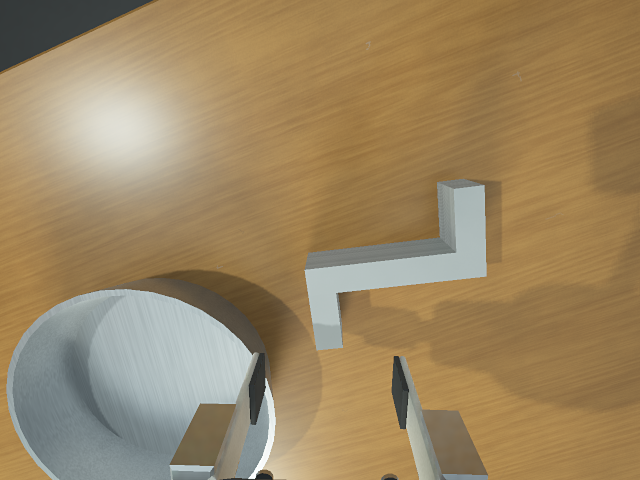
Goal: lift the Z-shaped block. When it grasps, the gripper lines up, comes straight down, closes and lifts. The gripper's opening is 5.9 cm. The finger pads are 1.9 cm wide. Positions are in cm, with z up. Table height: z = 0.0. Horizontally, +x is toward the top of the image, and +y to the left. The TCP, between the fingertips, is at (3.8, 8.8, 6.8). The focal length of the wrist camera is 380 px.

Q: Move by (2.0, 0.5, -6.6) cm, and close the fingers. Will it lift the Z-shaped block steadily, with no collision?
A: No

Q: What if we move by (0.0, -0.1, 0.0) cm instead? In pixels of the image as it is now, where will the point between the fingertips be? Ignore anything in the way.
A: (331, 372)

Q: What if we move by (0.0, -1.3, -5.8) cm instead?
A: (351, 316)

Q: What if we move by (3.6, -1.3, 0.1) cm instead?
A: (359, 302)

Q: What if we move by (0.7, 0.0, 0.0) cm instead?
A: (328, 358)
